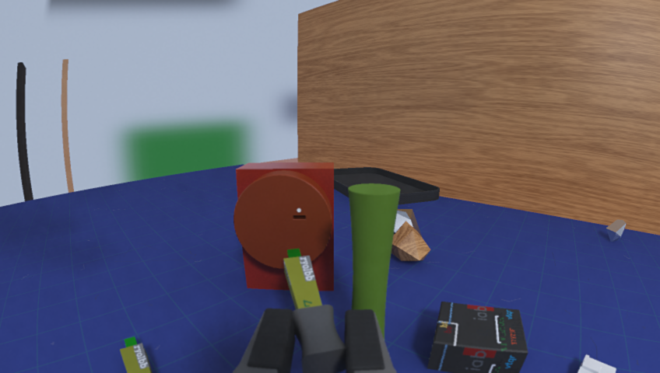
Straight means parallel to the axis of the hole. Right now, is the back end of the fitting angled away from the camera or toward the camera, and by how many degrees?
Away from the camera, 6 degrees
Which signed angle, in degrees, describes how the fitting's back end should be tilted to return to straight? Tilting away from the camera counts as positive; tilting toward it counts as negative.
-6°
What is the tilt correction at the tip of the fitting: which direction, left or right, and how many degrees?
Right, 18°
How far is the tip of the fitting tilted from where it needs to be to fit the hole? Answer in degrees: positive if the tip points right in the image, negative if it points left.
-18°
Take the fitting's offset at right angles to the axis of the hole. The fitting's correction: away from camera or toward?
Toward the camera.
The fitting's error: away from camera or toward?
Away from the camera.
